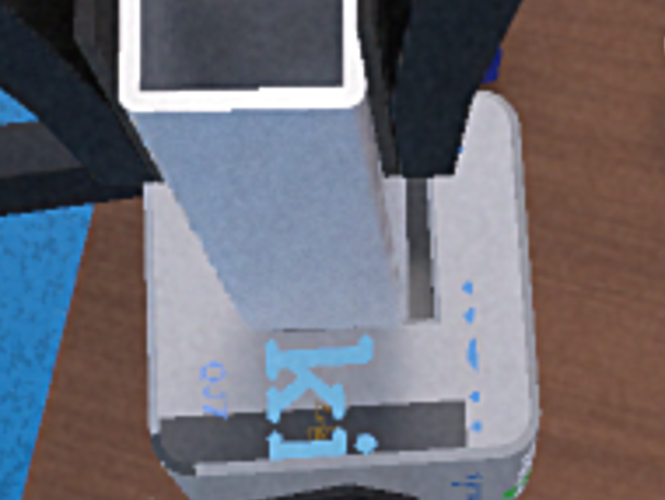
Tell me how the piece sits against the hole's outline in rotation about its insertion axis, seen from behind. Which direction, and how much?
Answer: Clockwise, 2 degrees
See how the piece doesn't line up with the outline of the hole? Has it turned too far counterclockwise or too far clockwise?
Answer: clockwise
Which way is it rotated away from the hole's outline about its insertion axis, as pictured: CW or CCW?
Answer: CW
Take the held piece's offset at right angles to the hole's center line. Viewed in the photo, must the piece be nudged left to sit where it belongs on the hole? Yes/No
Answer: No
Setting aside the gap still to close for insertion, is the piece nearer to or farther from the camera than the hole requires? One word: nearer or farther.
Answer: nearer
